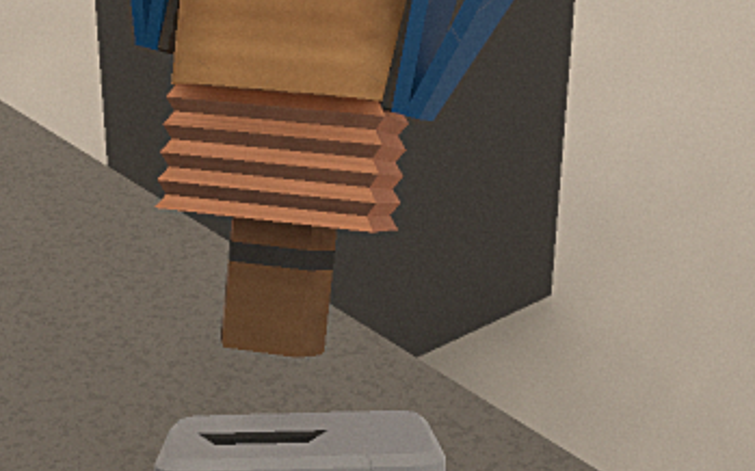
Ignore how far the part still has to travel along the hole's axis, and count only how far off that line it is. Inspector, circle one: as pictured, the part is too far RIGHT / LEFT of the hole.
Right

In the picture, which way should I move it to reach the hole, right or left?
left

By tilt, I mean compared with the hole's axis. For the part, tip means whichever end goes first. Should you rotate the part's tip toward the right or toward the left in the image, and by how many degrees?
Toward the right, 7°

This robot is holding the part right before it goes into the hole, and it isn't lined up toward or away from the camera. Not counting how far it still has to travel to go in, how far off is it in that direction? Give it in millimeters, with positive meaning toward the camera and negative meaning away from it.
-6.8 mm

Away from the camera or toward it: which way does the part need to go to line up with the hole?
toward
